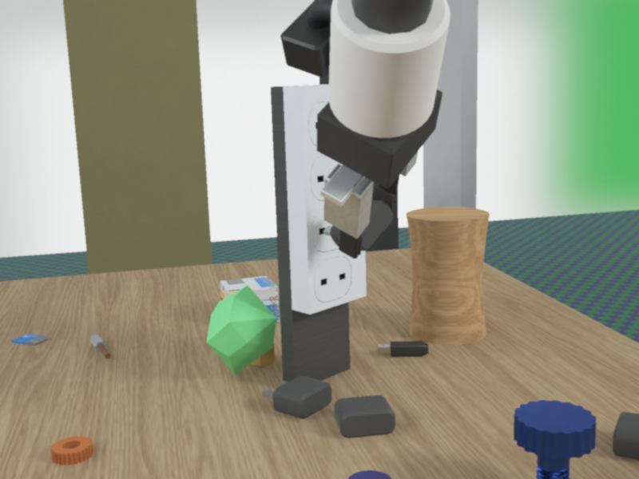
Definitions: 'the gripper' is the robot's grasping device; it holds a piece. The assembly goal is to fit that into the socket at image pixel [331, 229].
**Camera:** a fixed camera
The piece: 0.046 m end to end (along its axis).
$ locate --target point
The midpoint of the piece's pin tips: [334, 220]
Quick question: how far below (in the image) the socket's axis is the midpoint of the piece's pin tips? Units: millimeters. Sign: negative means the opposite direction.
-6.7

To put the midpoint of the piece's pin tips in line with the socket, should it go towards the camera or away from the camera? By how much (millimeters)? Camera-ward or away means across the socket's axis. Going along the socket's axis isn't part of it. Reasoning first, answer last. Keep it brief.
Tip at [334, 220], socket at [331, 229]
Gap along the axis ≈ 19.3 mm
Pushed straight in, it lands at [317, 218]
Its miss has a component of 15.9 px towards the camera
Scale that way ≈ 0.86 px/mm
Offset = 15.9 / 0.86 = 18.5 mm
So: 18.5 mm away

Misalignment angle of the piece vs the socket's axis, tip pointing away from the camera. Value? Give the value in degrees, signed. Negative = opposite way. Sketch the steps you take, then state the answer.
If it were straight, the piece would be seen about 47° from end-on
It's seen about 40° from end-on
Its rear end leans 47 - 40 = 7° towards the camera, so its tip points away from the camera
So: 7

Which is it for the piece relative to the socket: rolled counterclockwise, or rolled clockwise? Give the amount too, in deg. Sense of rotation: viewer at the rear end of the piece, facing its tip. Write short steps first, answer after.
Across its tip, its midline runs from [323, 233] to [345, 208]
Matched to the socket, that would run from [320, 223] to [348, 218]
So it's rolled about 34° counterclockwise
So: 34 degrees counterclockwise
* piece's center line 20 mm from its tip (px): [351, 223]
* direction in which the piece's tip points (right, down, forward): [-0.63, -0.10, 0.77]
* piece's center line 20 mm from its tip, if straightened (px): [353, 223]
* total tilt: 7 degrees
